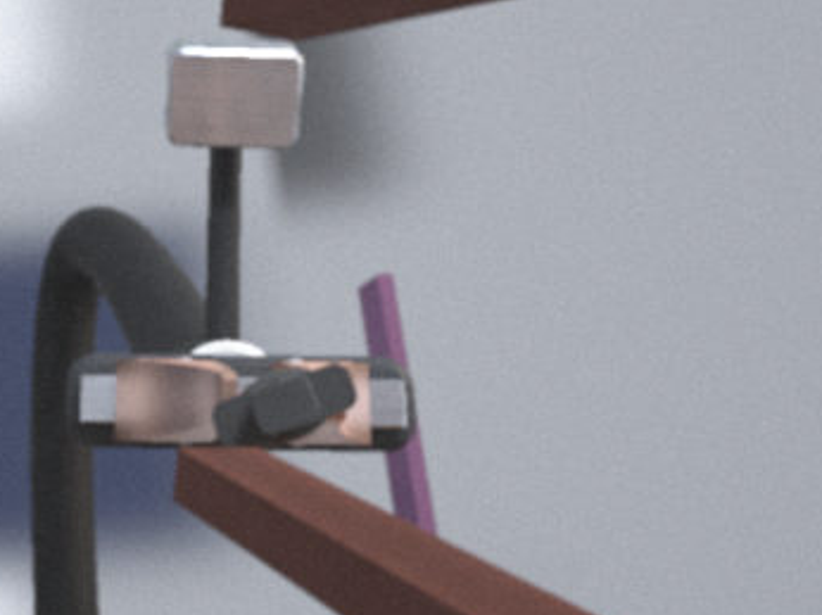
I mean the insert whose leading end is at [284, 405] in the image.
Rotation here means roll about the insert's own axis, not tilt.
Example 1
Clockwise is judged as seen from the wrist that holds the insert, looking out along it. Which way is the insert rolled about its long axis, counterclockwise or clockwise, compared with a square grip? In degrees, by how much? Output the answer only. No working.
19° clockwise
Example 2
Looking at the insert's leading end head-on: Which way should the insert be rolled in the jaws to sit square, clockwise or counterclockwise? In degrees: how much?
19° clockwise
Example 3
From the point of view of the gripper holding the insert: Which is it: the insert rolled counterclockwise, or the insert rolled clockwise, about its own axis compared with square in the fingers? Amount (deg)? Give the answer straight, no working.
19° clockwise
